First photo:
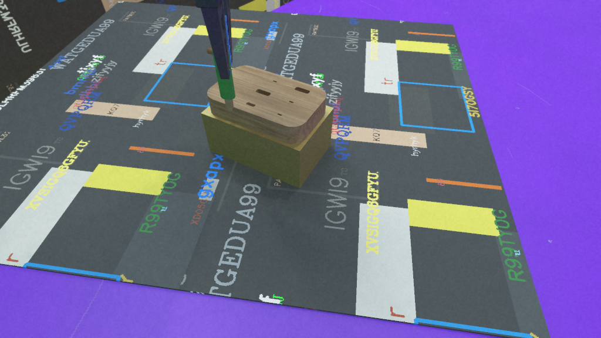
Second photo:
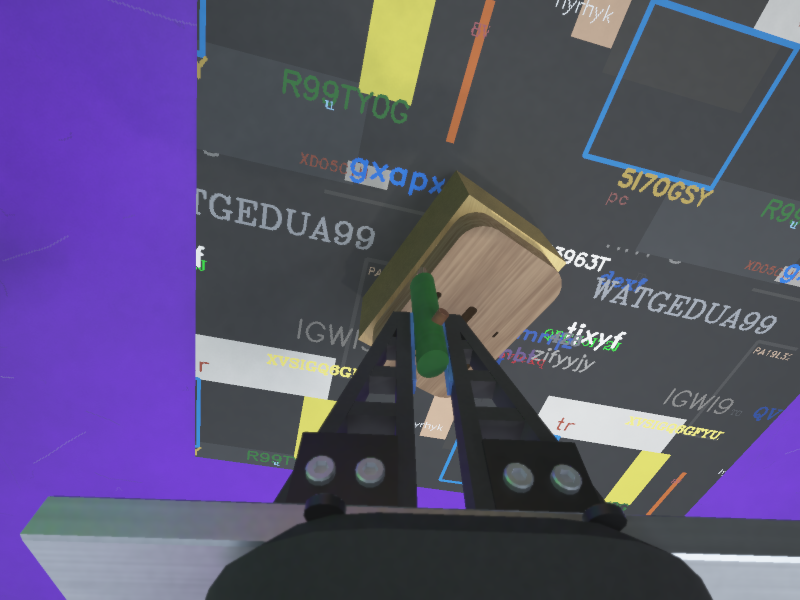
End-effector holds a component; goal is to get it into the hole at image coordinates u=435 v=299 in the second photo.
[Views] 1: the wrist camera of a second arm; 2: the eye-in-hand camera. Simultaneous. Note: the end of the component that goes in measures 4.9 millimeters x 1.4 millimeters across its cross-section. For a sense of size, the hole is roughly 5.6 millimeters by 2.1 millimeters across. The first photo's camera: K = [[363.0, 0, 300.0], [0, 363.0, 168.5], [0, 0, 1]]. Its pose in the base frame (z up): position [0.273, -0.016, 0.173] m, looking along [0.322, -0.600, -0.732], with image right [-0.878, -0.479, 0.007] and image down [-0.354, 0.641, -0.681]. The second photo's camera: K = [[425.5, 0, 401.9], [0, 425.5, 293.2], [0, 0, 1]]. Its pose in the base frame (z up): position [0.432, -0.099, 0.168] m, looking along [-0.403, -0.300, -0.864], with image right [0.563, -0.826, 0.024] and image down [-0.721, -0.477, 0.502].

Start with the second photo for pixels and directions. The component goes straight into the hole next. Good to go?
No. Twist the component 4.6 deg clockwise, as seen from its tail end. Move the component 3.3 mm right and 12.1 mm away from the camera. Then guide it straight in.
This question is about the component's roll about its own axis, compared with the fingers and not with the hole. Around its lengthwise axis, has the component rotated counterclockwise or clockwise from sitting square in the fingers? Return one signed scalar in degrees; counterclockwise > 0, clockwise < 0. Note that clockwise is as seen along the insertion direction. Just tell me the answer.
-26.0
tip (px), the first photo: (230, 110)
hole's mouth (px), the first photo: (250, 104)
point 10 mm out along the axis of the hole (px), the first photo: (249, 89)
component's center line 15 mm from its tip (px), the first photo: (226, 87)
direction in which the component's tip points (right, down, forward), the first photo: [-0.01, 0.68, 0.73]
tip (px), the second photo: (420, 269)
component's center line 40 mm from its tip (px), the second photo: (430, 345)
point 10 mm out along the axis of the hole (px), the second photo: (437, 315)
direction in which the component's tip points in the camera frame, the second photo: [-0.02, -0.50, 0.86]
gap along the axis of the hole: 0.6 mm
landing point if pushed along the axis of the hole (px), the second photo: (420, 269)
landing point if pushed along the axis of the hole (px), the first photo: (230, 111)
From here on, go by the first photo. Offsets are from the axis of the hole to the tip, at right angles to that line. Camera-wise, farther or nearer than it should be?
Nearer
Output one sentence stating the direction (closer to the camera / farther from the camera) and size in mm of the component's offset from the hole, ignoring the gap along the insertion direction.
The component is 4.1 mm closer to the camera.
